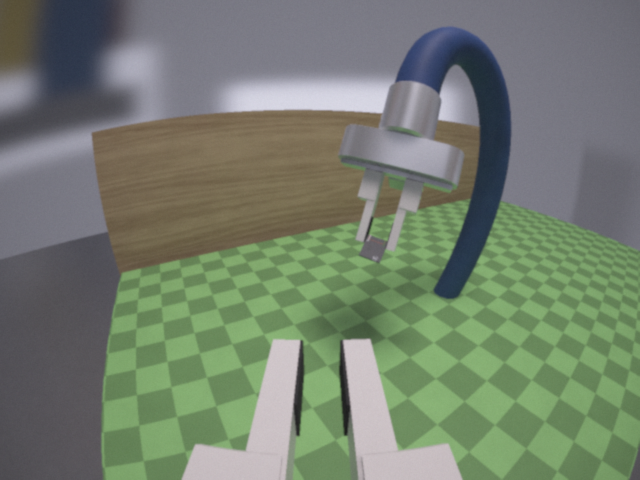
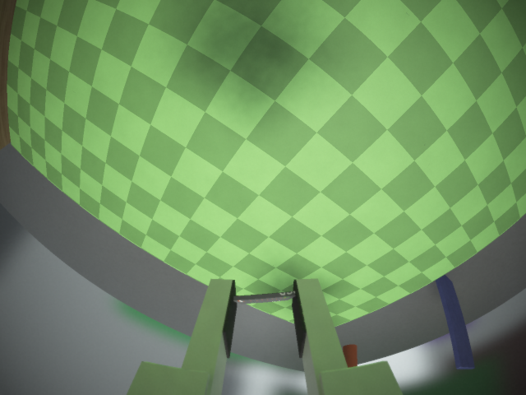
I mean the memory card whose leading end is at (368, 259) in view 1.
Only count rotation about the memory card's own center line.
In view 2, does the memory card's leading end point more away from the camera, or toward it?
away
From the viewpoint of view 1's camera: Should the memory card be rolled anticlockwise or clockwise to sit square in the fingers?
anticlockwise
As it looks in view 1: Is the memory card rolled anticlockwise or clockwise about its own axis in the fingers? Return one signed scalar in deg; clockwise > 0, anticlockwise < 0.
5
